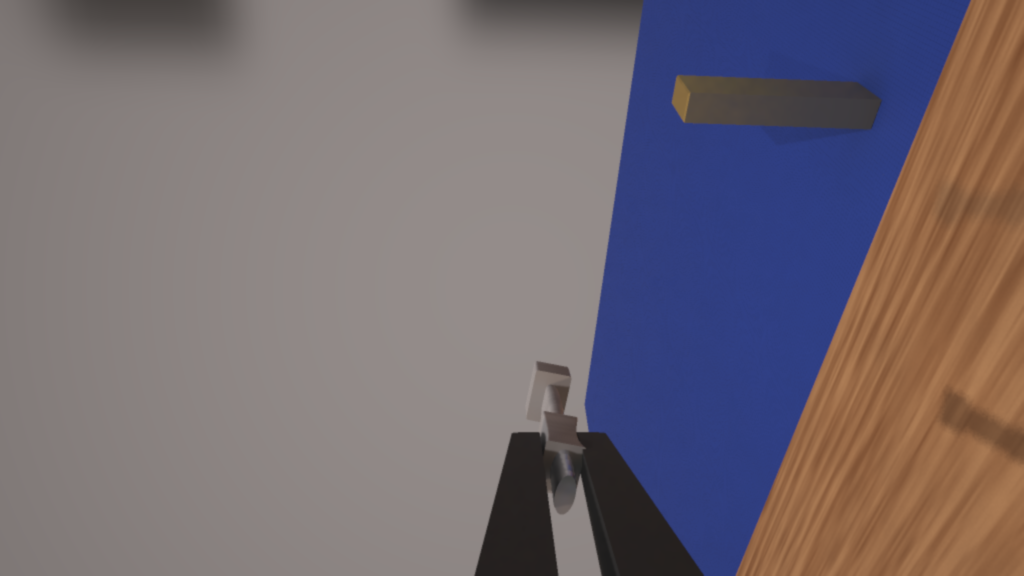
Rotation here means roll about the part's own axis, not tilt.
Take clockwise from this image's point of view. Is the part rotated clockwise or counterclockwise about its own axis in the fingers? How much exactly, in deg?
clockwise, 11°
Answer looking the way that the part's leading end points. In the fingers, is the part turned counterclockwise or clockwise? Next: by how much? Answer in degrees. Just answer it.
clockwise, 11°
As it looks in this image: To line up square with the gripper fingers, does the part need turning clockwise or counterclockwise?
counterclockwise
